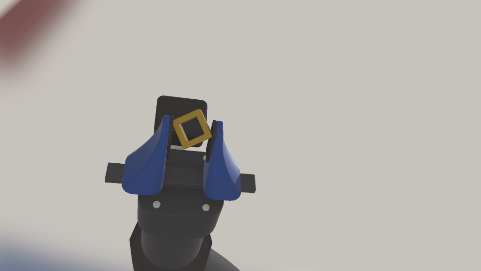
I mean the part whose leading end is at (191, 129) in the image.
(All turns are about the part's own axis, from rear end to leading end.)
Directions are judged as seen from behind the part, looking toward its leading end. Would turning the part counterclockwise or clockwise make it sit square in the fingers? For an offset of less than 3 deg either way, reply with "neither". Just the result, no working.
Counterclockwise
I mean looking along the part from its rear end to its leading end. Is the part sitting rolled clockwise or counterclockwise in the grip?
Clockwise
